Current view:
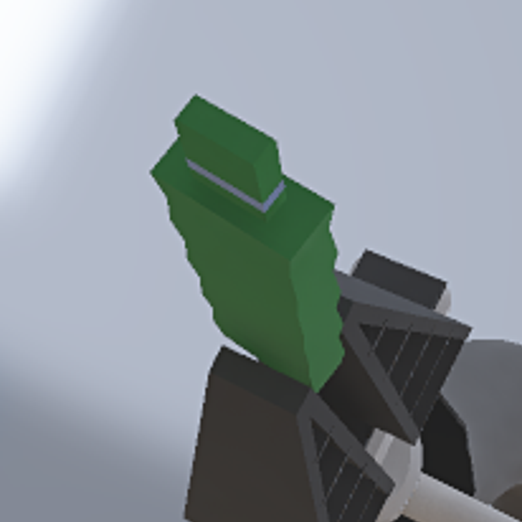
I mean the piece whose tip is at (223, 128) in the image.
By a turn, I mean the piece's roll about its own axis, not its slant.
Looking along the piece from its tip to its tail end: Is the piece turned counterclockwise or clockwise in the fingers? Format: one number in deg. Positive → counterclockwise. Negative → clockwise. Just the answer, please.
-10
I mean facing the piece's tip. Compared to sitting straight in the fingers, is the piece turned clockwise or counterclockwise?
clockwise
